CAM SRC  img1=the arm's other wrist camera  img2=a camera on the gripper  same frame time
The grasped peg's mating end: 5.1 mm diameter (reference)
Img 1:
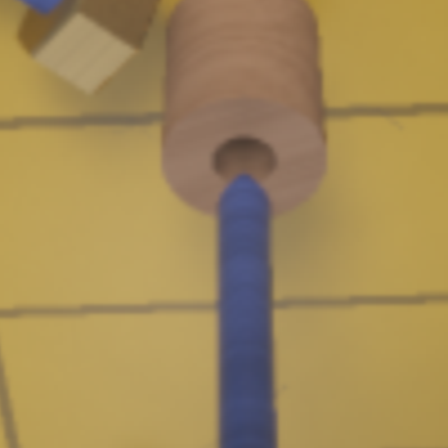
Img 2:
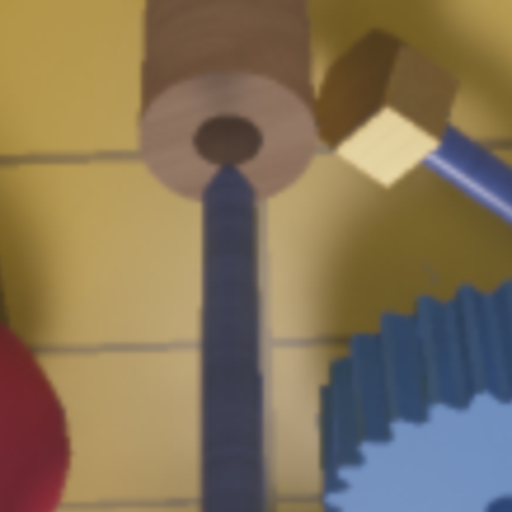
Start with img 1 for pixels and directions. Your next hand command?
Move the grasped peg 1 mm further from the camera. Then push it straight in.
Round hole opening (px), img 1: (244, 161)
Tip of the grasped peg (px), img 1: (243, 181)
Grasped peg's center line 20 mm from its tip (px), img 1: (245, 330)
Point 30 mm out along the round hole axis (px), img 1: (247, 388)
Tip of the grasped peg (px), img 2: (228, 173)
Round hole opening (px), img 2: (227, 141)
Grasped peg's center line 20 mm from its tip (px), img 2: (230, 332)
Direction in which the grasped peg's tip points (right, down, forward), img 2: [-0.02, -0.67, 0.74]
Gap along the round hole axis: 4 mm
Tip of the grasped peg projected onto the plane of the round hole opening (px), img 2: (228, 146)
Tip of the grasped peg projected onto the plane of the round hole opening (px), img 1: (243, 156)
